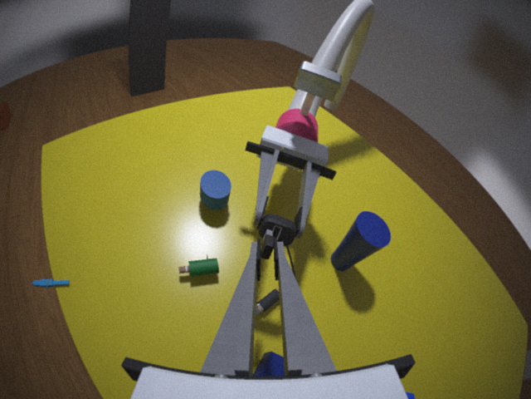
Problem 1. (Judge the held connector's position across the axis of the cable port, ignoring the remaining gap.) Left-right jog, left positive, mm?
-7 mm
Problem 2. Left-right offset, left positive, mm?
7 mm
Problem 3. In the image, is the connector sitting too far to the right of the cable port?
No
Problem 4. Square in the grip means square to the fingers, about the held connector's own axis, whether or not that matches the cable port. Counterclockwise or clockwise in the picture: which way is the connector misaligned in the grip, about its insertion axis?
clockwise
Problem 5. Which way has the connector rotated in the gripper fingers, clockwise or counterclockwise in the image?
Clockwise
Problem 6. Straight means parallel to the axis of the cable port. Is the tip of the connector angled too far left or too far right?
Too far left
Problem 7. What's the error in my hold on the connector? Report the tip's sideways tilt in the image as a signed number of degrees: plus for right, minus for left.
-4°
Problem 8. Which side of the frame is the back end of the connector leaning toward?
Right
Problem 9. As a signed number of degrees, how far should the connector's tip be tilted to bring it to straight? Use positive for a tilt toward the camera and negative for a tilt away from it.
-3°
